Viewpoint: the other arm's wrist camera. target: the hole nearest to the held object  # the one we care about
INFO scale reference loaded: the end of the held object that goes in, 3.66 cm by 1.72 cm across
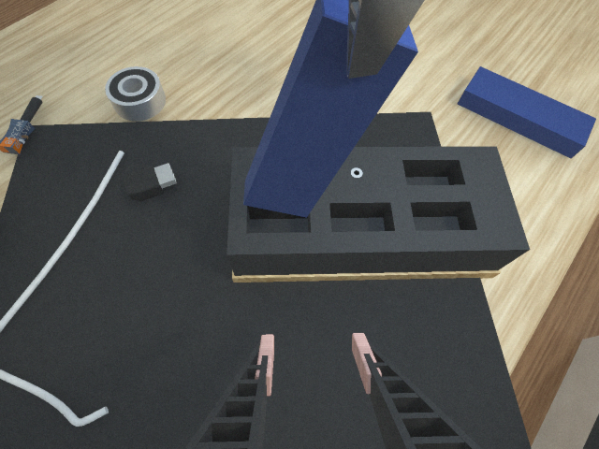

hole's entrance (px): [278, 217]
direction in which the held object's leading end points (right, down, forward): [-0.35, 0.53, 0.77]
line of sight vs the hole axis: 27.1°
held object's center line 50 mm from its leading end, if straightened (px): [273, 144]
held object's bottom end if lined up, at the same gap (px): [278, 197]
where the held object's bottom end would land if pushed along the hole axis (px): [276, 220]

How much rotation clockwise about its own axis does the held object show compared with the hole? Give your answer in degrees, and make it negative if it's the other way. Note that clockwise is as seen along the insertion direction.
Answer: 2.1

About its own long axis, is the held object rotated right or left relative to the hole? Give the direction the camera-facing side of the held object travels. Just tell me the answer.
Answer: left

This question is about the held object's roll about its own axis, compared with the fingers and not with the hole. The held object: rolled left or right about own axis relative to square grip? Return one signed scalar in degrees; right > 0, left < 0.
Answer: -14.4

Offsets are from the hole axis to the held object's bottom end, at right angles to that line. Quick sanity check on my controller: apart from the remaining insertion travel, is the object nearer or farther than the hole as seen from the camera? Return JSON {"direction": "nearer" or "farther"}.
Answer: {"direction": "nearer"}

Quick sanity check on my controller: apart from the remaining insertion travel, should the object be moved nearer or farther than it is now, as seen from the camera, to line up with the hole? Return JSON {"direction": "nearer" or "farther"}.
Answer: {"direction": "farther"}

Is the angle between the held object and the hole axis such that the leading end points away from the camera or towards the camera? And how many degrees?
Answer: towards, 7.4°

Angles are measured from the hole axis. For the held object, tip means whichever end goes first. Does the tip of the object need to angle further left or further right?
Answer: Further right

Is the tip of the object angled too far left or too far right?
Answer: Too far left

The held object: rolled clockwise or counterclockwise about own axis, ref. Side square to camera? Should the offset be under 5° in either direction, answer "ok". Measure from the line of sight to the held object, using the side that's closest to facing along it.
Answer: counterclockwise
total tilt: 20.4°
